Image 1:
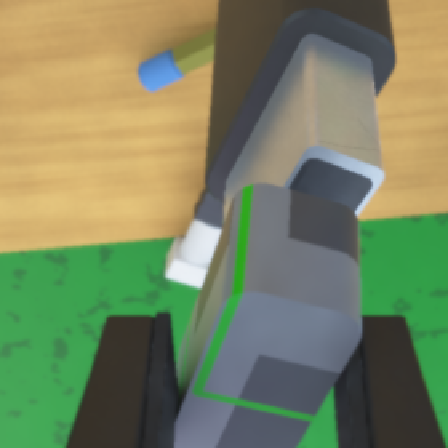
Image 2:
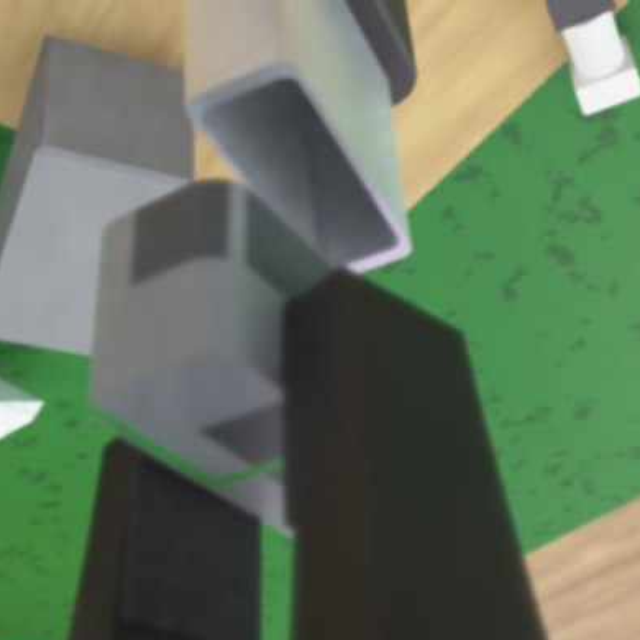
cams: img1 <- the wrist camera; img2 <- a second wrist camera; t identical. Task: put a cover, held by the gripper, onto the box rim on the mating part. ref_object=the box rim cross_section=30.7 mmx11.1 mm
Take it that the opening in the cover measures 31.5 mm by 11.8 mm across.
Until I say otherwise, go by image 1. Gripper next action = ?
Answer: Swing the cover's back end 2.4° to the right, pivoting on its leading end. Turn it 7.6° clockwise, as seen from its back end. Shift the cover 5 mm to the right and 2 mm away from the viewer. Then guide it straight on.
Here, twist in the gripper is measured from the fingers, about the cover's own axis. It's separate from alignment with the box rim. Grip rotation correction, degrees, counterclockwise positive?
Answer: +16.4°
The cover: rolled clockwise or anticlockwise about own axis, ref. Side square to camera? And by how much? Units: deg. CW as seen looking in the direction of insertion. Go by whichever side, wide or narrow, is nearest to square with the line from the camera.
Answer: clockwise, 13.7°
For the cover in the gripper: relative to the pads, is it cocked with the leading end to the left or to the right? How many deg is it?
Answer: right, 3.3°
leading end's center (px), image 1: [261, 294]
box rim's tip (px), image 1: [295, 239]
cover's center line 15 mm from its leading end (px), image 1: [254, 386]
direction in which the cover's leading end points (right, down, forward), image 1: [0.06, -0.78, 0.62]
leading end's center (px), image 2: [270, 299]
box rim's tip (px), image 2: [307, 184]
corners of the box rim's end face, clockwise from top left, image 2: [177, 102], [290, 55], [415, 253], [320, 285]
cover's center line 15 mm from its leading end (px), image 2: [270, 439]
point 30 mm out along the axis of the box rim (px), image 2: [329, 455]
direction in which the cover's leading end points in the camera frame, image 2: [0.00, -0.87, 0.49]
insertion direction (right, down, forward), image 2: [-0.04, -0.86, 0.51]
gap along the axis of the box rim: 12 mm
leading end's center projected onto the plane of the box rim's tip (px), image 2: [264, 203]
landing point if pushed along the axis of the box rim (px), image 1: [262, 230]
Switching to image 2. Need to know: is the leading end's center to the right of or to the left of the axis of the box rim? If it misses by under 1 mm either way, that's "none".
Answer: left
